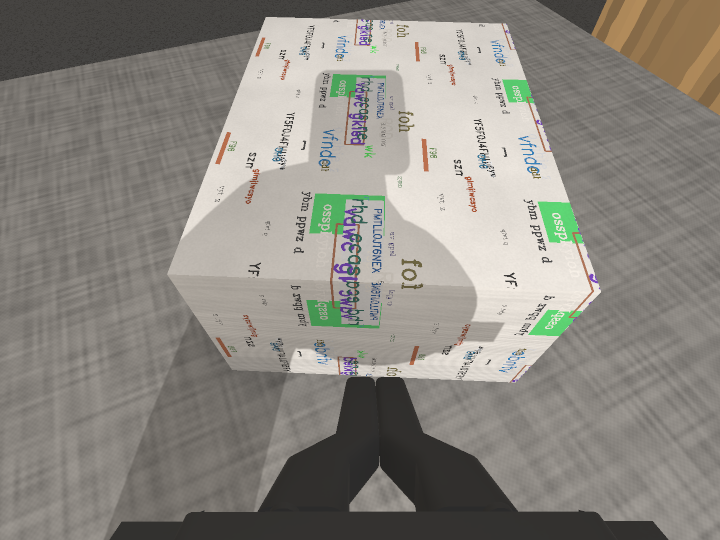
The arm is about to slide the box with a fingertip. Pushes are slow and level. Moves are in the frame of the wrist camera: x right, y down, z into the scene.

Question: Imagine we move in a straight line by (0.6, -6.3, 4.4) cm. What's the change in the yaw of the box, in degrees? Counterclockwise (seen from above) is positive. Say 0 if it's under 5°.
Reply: 0

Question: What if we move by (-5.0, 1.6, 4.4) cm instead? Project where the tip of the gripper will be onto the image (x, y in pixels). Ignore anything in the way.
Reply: (249, 400)

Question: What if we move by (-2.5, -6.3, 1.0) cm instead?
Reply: (297, 193)

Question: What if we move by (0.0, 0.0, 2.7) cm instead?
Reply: (372, 372)

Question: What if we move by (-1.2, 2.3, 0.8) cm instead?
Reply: (338, 458)

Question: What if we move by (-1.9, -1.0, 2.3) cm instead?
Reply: (320, 348)

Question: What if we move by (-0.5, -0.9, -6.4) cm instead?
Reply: (354, 470)
